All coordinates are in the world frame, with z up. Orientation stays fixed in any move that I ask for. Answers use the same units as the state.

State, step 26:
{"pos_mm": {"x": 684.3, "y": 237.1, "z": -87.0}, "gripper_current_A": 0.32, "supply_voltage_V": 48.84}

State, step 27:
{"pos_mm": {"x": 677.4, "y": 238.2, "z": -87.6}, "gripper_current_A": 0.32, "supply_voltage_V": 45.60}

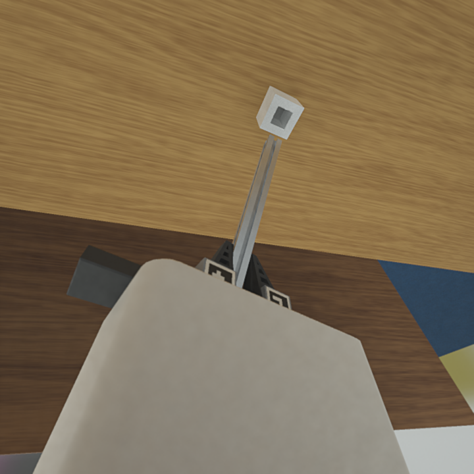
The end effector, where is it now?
{"x": 677.4, "y": 238.2, "z": -87.6}
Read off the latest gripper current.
0.32 A
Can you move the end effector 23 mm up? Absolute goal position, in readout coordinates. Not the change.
{"x": 677.4, "y": 238.2, "z": -64.6}
